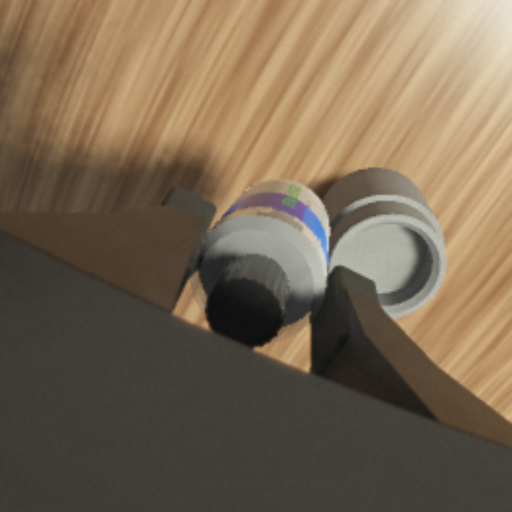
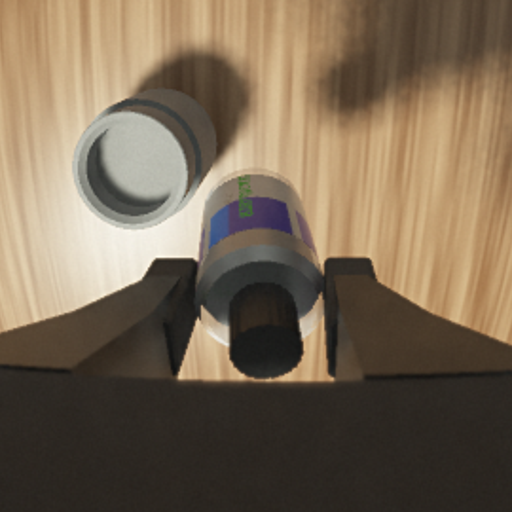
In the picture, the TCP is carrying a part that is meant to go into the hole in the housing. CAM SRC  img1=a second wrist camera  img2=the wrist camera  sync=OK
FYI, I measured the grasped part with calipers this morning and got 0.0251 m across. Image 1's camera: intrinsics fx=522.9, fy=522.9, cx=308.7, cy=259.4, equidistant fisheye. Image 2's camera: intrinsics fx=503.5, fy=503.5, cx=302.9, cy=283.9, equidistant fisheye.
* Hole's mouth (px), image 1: [388, 270]
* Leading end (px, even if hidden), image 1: [279, 226]
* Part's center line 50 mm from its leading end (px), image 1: [246, 307]
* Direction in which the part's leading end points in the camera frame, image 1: [0.06, -0.32, 0.94]
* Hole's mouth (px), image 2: [127, 172]
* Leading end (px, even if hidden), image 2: [252, 211]
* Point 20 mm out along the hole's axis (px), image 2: [103, 194]
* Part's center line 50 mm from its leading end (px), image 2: [265, 342]
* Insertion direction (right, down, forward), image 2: [0.01, -0.48, 0.88]
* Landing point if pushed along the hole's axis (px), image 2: [259, 187]
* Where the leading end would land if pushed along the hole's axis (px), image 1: [282, 198]

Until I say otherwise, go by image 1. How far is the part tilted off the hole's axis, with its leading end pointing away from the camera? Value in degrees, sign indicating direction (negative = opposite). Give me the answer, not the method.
10

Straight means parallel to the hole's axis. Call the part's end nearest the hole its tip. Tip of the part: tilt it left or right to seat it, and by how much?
Left by 2°

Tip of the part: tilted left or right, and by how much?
Right by 2°

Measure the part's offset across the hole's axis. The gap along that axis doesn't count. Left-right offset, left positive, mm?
28 mm

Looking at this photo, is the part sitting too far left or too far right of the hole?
It's sitting too far left.

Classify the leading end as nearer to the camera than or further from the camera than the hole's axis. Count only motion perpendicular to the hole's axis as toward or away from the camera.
Nearer

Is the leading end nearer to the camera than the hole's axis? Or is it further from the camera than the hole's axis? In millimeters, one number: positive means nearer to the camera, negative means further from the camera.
28

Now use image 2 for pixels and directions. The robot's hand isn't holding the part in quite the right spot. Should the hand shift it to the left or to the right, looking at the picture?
It should shift it to the left.
